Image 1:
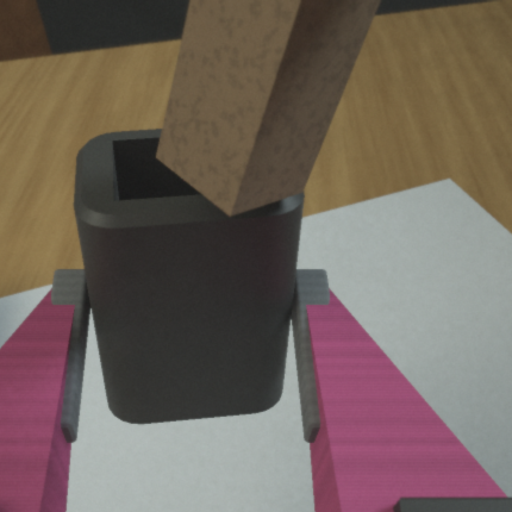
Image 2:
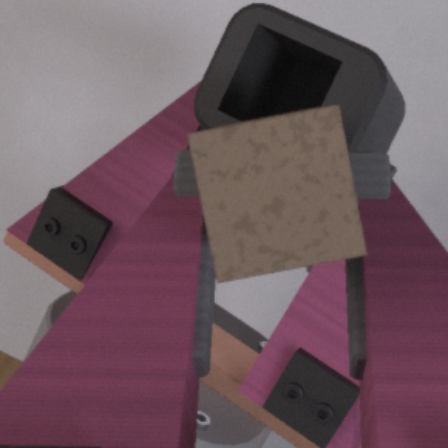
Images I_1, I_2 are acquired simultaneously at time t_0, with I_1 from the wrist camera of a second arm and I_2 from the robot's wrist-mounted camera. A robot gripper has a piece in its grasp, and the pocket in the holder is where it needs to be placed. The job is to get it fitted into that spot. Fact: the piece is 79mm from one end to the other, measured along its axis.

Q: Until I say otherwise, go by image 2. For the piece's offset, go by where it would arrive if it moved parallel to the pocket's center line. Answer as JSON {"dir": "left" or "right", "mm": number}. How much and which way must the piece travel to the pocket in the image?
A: {"dir": "left", "mm": 1}

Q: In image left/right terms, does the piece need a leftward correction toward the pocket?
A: Yes

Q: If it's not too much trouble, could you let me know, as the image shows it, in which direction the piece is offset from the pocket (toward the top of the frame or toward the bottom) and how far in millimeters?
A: Toward the bottom of the frame, 14 mm

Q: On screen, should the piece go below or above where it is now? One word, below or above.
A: above

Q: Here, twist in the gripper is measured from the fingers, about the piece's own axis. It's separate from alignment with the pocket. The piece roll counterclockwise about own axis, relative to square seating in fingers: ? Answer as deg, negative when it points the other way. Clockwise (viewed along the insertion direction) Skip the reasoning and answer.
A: 12

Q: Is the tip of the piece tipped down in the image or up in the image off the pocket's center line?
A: up

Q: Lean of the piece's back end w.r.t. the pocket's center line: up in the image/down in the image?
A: down
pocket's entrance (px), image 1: [173, 164]
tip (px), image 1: [230, 176]
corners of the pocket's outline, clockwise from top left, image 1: [112, 140], [224, 132], [241, 191], [113, 201]
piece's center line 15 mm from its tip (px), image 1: [261, 74]
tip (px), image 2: [280, 155]
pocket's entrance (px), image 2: [278, 86]
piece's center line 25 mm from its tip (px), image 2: [279, 162]
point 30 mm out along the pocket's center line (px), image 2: [237, 58]
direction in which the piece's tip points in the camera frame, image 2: [0.01, -0.09, 1.00]
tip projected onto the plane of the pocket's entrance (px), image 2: [285, 156]
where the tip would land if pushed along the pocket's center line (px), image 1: [229, 201]
